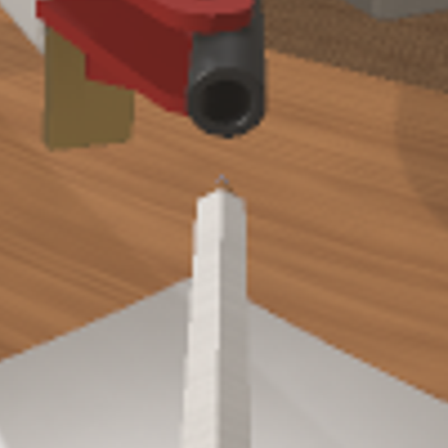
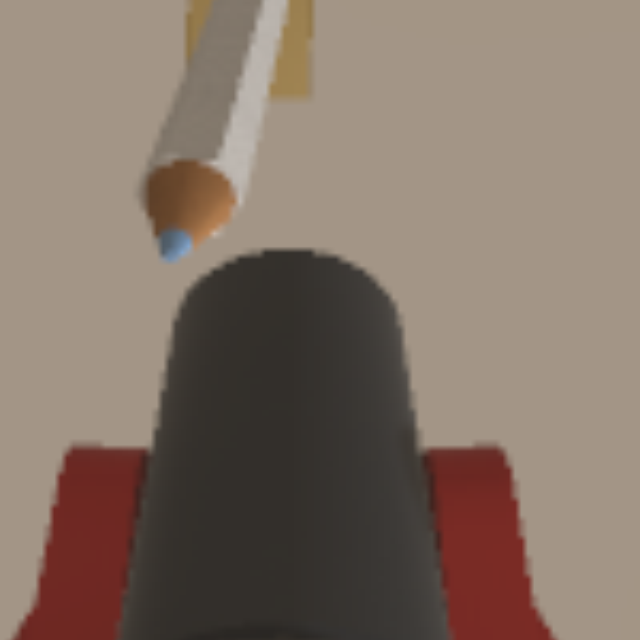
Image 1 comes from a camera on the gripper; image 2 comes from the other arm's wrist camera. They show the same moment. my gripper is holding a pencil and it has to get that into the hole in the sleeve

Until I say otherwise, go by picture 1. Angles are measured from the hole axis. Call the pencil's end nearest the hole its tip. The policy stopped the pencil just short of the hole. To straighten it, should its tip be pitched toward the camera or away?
Its tip should be pitched toward the camera.
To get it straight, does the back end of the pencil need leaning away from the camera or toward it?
Away from the camera
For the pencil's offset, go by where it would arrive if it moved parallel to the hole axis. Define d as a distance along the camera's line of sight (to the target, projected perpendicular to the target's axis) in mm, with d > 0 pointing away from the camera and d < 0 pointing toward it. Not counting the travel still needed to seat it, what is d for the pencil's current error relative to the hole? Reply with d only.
8.2
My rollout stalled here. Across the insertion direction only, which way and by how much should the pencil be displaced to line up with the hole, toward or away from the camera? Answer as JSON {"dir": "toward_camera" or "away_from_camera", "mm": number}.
{"dir": "toward_camera", "mm": 8.2}
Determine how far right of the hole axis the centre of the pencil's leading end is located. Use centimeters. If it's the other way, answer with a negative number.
-0.04
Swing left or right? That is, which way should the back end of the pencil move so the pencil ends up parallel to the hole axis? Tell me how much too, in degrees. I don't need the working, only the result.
Left, 0.5°
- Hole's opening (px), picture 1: [226, 103]
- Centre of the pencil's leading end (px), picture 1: [221, 178]
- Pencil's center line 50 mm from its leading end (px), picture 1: [218, 340]
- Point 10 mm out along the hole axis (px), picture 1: [225, 127]
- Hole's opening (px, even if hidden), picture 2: [286, 335]
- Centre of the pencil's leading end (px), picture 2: [169, 258]
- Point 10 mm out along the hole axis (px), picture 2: [287, 276]
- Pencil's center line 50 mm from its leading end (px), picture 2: [231, 65]
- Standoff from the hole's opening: 1.33 cm
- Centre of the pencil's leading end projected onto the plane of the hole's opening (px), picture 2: [154, 334]
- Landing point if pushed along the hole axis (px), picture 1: [222, 144]
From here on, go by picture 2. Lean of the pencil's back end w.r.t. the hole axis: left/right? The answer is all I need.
Right
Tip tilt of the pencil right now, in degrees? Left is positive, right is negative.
+2.9°
